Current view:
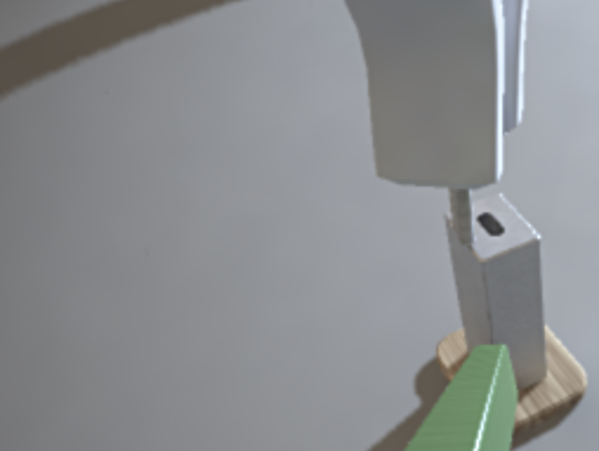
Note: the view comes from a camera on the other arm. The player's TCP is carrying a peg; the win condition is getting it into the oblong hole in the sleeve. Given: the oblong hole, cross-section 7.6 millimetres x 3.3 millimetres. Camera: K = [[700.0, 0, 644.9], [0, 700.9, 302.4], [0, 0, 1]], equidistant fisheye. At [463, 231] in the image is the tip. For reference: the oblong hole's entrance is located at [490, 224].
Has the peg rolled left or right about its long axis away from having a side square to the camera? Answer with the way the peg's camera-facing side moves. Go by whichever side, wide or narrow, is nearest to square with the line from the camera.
right
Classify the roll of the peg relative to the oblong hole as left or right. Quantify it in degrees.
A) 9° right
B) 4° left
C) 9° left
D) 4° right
C
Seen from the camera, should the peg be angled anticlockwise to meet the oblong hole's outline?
Yes
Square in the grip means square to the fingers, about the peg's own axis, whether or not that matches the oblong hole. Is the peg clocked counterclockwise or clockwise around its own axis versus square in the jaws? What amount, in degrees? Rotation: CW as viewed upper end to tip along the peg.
counterclockwise, 29°
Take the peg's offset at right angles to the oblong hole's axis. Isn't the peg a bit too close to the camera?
Yes
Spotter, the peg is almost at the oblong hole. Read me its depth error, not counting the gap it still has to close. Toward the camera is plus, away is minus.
+1.9 mm
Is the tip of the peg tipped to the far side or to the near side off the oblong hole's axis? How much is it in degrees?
far side, 11°
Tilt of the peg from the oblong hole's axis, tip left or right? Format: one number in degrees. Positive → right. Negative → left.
-2
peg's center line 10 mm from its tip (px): [459, 193]
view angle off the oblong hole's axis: 51°
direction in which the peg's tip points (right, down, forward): [-0.14, 0.56, 0.82]
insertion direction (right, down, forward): [-0.07, 0.70, 0.71]
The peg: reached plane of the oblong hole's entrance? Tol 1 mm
yes
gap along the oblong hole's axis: 0.8 mm
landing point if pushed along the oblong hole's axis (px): [463, 234]
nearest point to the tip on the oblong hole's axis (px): [490, 220]
